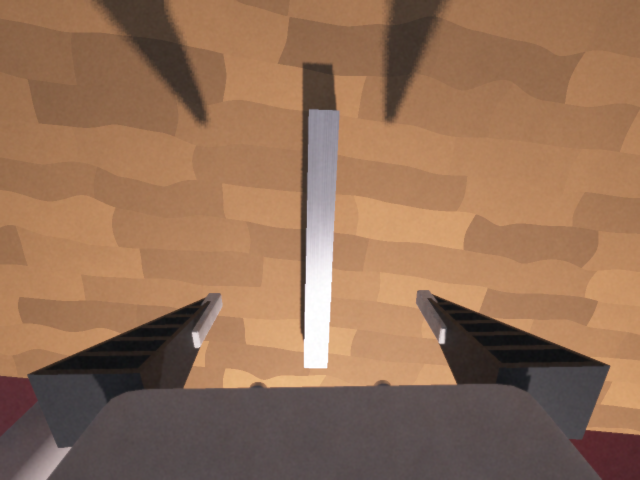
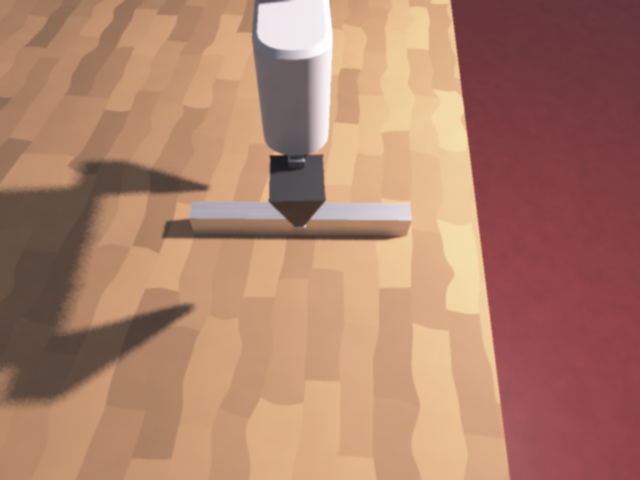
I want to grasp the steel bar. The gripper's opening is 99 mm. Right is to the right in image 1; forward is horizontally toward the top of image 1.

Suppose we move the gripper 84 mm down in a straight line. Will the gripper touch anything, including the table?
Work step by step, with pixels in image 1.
Path of the gripper's tip: (319, 298) to (318, 242)
Height above the table: 78 mm to -6 mm
After 78 mm, a finger hits the table at (384, 240).
Answer: Yes.
